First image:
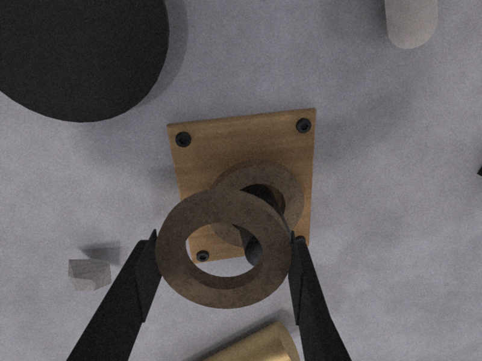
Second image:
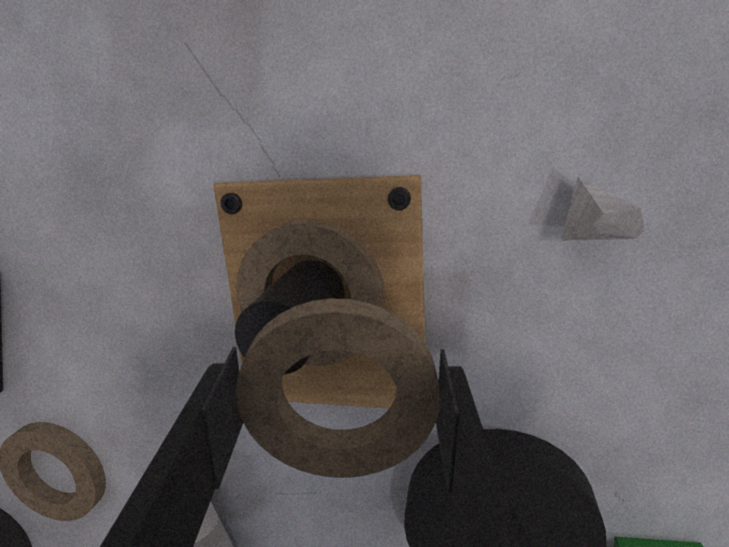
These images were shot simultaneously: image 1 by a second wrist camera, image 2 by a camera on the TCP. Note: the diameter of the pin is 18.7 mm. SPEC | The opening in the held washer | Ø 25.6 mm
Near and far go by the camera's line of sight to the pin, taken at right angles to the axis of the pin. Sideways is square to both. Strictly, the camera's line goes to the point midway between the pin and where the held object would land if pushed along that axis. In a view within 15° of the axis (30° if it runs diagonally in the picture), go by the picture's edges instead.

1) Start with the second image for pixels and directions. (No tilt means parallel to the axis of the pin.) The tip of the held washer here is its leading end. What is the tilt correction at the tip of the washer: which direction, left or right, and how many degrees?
Right, 11°

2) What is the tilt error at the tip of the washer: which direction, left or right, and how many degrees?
Left, 11°

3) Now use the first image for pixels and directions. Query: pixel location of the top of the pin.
(270, 249)

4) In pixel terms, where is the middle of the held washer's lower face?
(224, 246)

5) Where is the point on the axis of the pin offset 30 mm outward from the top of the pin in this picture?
(295, 322)

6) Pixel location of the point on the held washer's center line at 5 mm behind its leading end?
(223, 255)

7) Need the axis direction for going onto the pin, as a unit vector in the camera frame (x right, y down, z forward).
[-0.15, -0.48, 0.87]

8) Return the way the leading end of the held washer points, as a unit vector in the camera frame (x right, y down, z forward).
[0.02, -0.40, 0.91]

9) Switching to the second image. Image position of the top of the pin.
(272, 339)

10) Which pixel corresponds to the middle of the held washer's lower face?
(339, 384)

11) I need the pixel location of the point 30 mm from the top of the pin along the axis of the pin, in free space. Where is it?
(207, 416)

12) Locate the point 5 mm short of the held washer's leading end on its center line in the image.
(338, 398)

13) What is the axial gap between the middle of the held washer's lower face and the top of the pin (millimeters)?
4.2 mm

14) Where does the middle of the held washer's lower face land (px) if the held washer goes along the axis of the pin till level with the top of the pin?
(344, 374)

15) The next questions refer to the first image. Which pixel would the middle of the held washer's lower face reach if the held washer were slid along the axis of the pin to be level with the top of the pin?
(223, 238)

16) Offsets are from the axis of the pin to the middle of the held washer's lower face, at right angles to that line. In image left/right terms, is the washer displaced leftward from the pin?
Yes

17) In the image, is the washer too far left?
Yes
